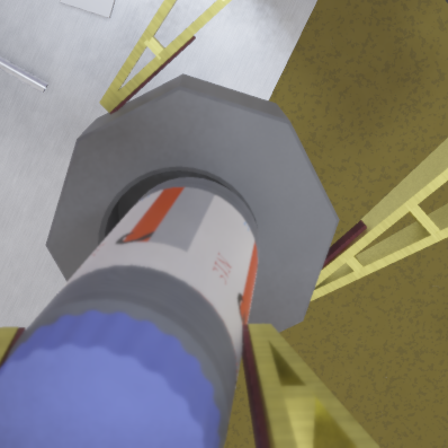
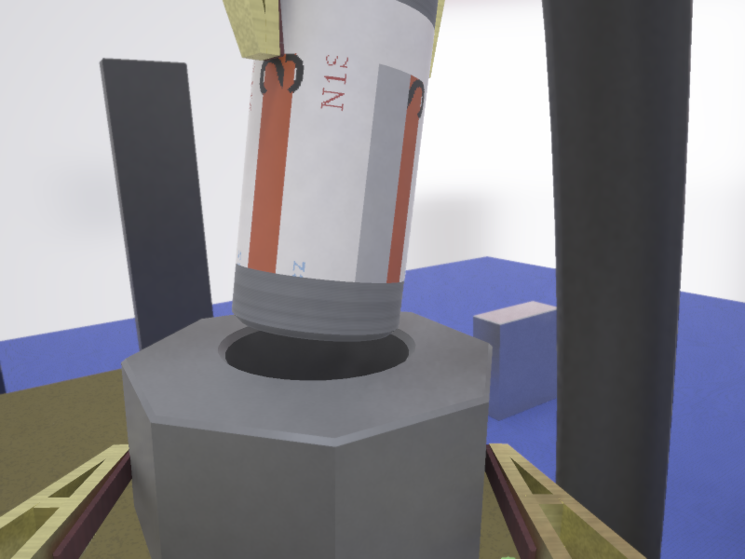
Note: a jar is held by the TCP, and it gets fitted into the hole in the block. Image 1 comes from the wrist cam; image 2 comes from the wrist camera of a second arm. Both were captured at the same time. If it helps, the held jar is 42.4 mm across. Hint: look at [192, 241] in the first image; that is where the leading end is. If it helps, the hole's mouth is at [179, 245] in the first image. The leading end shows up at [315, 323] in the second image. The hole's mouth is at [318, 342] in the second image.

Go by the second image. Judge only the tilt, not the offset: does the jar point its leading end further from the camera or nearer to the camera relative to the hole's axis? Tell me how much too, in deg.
6 deg nearer
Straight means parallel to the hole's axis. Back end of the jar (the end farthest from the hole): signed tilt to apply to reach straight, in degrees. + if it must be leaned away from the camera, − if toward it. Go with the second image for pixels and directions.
-6°
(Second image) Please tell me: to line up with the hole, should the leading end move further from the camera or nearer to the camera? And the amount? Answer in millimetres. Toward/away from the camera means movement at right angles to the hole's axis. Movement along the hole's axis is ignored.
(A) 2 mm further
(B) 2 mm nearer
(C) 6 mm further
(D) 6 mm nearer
C
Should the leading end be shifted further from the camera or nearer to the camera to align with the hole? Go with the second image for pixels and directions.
further
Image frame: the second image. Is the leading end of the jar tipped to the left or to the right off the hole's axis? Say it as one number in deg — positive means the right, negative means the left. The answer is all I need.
-6
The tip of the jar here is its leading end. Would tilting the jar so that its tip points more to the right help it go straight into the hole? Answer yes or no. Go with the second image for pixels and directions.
yes
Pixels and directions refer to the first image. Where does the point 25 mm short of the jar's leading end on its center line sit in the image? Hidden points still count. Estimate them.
[178, 272]
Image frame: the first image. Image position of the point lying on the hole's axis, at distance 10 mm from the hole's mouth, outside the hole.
[178, 256]
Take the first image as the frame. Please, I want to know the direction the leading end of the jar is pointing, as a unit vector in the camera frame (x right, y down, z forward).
[0.12, -0.15, 0.98]
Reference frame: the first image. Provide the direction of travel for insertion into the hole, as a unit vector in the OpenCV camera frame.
[-0.03, -0.16, 0.99]
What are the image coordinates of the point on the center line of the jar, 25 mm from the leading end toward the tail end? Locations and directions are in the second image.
[326, 226]
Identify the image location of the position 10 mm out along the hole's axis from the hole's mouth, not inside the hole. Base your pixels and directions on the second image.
[318, 306]
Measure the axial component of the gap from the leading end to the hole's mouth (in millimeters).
7
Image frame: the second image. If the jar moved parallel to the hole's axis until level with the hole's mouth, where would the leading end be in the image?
[316, 350]
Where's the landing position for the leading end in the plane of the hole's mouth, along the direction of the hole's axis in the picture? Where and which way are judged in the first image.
[193, 234]
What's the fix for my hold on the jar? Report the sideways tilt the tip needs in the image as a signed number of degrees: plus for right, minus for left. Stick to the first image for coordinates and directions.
-9°
